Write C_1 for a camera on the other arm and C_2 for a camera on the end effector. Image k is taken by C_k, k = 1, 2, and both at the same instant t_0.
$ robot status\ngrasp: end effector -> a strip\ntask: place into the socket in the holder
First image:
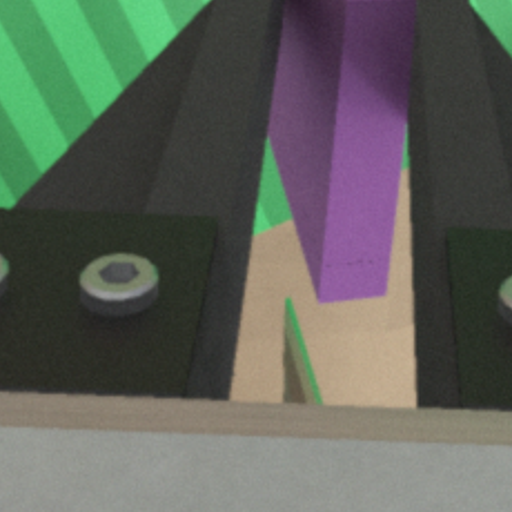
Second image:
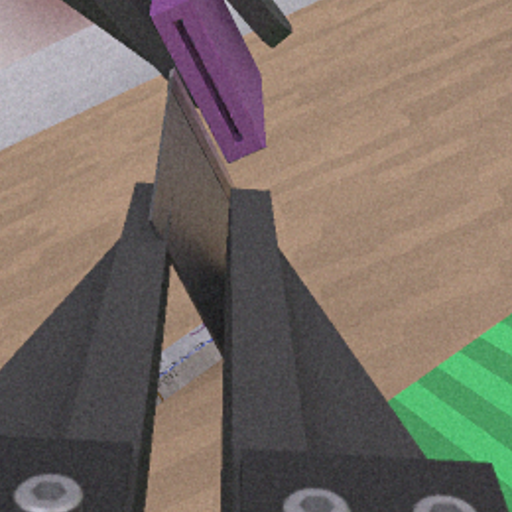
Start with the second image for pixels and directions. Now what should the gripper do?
Tilt the strip's back end 3.9 deg away from the camera, pivoting on its tip. Then push it straight in.
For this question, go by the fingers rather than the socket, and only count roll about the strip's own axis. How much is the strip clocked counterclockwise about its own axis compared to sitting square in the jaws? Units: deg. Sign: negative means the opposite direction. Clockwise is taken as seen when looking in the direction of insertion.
29.4
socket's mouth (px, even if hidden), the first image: (321, 211)
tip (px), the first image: (306, 359)
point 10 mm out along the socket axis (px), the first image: (314, 285)
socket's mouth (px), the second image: (209, 83)
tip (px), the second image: (206, 135)
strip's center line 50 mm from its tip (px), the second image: (199, 291)
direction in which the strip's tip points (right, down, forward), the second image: [-0.01, -0.33, 0.95]
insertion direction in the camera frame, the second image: [-0.01, -0.39, 0.92]
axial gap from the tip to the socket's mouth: 20.7 mm
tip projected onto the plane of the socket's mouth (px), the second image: (208, 83)
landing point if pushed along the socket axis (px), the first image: (320, 211)
